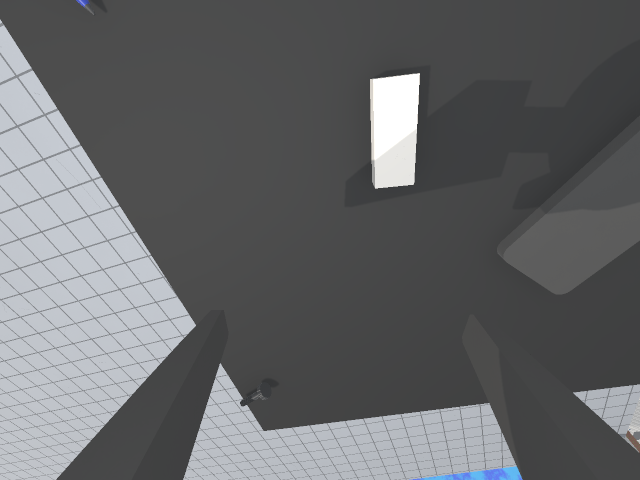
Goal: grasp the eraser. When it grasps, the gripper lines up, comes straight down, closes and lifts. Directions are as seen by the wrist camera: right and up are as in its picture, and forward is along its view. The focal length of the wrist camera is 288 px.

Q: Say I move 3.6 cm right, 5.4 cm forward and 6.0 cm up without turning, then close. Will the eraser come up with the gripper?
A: No

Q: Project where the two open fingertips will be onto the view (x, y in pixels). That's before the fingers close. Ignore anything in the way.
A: [316, 196] and [481, 198]

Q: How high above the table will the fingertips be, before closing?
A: 0.7 cm
